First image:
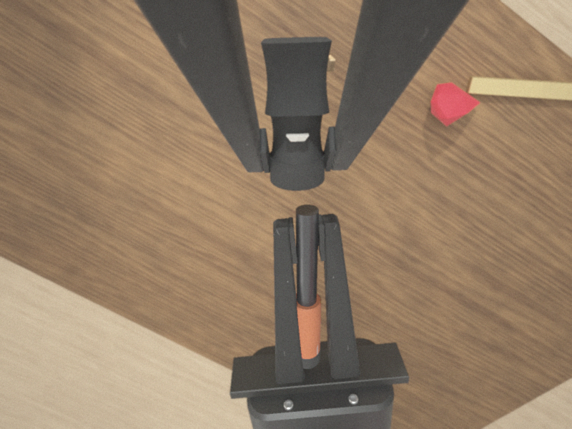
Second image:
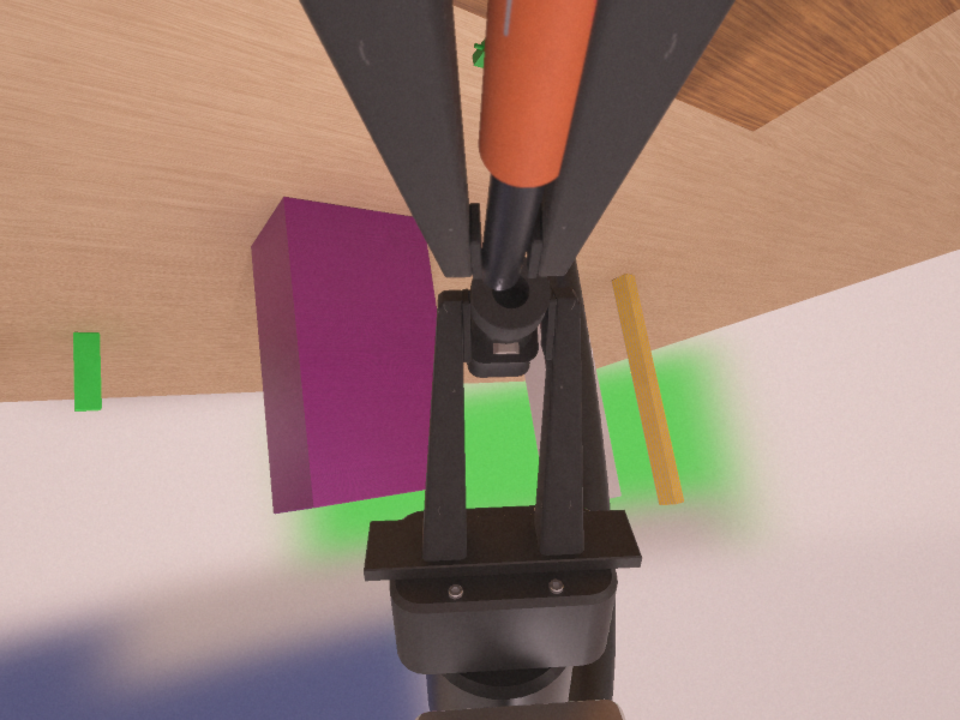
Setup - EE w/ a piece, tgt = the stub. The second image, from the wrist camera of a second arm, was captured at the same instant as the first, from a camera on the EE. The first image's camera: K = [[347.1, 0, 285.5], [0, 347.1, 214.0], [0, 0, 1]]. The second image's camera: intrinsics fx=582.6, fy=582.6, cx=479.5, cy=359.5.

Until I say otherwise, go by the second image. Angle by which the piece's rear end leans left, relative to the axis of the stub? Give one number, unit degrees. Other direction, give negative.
0
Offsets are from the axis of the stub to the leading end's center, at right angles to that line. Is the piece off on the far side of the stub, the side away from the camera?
Yes
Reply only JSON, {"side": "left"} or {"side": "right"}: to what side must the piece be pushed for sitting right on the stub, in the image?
{"side": "left"}
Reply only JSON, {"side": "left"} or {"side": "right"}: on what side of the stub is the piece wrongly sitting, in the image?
{"side": "right"}
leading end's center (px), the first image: (297, 179)
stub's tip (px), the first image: (307, 210)
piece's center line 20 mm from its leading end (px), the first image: (296, 128)
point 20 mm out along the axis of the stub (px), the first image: (307, 164)
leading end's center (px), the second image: (510, 290)
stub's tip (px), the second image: (499, 271)
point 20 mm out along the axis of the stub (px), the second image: (494, 299)
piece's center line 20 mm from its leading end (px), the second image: (504, 314)
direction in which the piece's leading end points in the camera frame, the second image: [0.04, -0.24, -0.97]
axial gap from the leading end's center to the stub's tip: 13.9 mm
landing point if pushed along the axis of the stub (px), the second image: (516, 270)
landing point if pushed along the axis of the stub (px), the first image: (297, 210)
